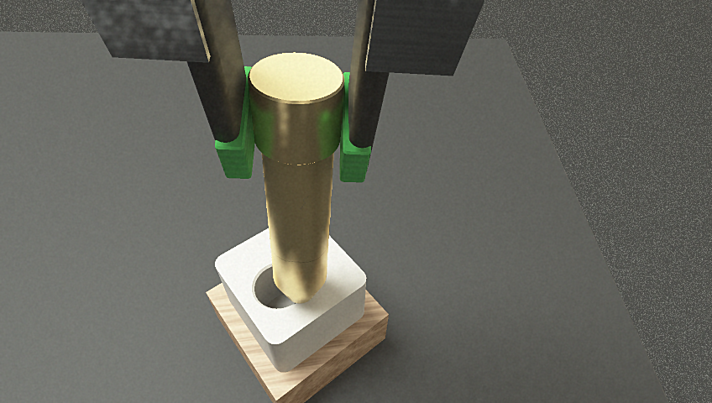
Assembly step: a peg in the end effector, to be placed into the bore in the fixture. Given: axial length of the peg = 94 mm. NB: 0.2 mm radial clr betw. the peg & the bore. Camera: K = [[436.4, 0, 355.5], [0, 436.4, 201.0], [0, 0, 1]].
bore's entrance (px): [279, 284]
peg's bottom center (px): [300, 291]
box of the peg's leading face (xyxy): [286, 279, 314, 303]
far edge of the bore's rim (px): [275, 264]
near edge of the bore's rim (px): [283, 306]
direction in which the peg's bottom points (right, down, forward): [-0.08, 0.69, 0.72]
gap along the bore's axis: 2 mm
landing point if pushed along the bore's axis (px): [300, 293]
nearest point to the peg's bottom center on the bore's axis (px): [279, 282]

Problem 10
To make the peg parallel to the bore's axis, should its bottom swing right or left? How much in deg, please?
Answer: right, 4°

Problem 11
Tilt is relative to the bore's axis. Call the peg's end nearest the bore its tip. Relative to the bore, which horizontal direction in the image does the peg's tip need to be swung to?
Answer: Right

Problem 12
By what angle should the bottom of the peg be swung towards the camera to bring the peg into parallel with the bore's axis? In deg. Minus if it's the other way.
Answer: -2

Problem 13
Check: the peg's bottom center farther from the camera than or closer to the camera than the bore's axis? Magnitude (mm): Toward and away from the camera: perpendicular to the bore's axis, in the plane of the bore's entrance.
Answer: closer, 6 mm

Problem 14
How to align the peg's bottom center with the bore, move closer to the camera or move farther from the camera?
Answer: farther

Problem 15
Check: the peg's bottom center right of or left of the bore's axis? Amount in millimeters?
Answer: right, 8 mm

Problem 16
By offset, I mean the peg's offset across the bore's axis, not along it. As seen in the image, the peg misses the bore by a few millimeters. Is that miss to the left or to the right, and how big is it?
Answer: To the right, 8 mm
